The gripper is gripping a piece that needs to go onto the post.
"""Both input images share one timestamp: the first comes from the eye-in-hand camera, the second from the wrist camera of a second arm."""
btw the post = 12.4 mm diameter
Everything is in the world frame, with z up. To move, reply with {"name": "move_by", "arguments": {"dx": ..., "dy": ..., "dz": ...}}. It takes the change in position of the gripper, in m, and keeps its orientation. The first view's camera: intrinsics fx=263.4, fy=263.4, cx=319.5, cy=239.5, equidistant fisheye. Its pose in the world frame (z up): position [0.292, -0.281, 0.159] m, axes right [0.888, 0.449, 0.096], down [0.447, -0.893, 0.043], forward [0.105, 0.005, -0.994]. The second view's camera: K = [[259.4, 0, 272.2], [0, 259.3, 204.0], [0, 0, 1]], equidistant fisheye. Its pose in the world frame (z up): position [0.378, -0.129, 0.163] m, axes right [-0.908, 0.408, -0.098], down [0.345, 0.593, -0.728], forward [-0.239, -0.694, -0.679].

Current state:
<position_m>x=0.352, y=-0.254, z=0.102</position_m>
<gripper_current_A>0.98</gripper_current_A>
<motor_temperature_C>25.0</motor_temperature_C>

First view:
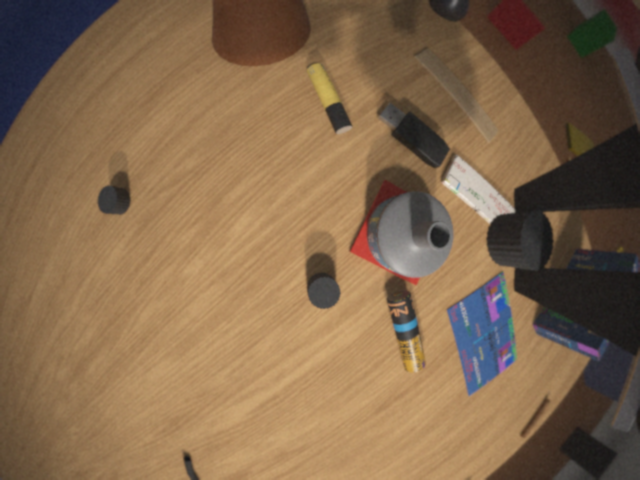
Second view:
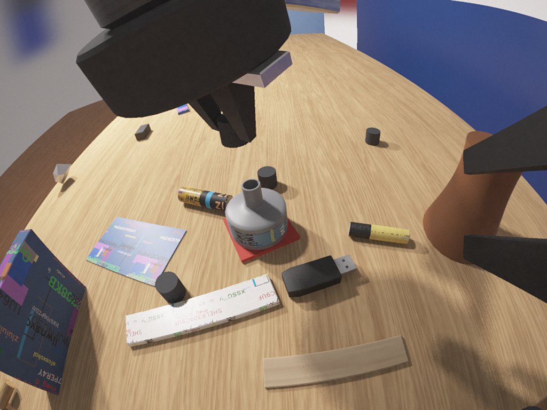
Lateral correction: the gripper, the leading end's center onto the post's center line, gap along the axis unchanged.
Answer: {"name": "move_by", "arguments": {"dx": -0.004, "dy": -0.002, "dz": 0.000}}
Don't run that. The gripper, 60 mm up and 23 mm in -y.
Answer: {"name": "move_by", "arguments": {"dx": 0.000, "dy": -0.023, "dz": 0.060}}
